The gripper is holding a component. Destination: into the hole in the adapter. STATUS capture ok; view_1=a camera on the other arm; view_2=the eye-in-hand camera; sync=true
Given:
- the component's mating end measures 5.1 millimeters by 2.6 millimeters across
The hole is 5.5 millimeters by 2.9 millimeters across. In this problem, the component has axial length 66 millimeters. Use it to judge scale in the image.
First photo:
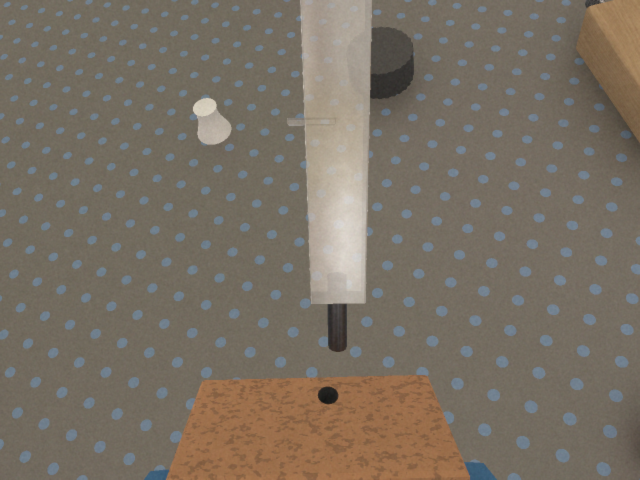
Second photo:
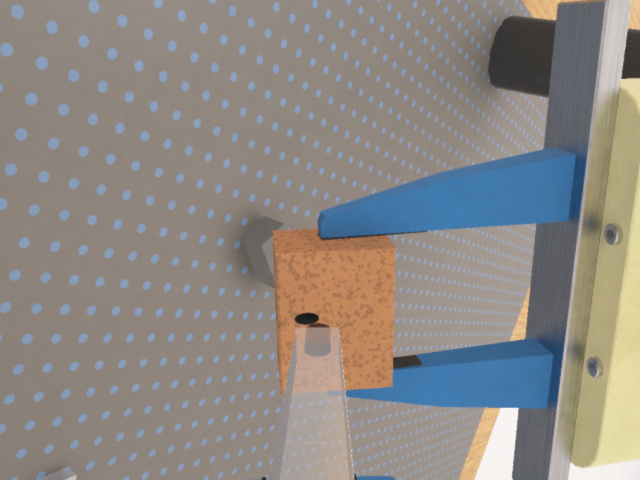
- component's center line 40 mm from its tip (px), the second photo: (314, 445)
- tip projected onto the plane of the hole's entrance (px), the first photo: (338, 400)
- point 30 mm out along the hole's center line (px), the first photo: (324, 184)
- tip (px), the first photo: (337, 346)

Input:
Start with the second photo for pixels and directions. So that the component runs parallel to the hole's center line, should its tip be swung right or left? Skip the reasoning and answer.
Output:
left

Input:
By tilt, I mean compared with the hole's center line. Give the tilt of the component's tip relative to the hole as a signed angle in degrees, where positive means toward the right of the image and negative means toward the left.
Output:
+6°
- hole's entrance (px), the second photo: (306, 318)
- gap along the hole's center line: 8.0 mm
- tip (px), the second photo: (318, 328)
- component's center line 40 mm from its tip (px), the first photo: (334, 44)

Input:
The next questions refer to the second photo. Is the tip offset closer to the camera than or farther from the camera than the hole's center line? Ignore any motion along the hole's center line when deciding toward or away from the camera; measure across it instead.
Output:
closer

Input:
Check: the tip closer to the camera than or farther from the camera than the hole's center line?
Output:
closer
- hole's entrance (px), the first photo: (328, 395)

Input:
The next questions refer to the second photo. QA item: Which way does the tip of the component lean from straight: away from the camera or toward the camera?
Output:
The tip leans 2° away from the camera.

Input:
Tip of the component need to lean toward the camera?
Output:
Yes

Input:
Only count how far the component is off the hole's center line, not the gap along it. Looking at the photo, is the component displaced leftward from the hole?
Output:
No

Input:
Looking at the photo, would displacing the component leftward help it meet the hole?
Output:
Yes
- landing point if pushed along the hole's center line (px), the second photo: (314, 312)
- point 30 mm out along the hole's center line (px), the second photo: (321, 390)

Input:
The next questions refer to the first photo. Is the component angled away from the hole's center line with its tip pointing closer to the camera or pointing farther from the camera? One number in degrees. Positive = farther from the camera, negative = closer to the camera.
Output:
-7

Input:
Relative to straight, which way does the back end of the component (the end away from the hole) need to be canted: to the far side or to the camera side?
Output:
Camera side
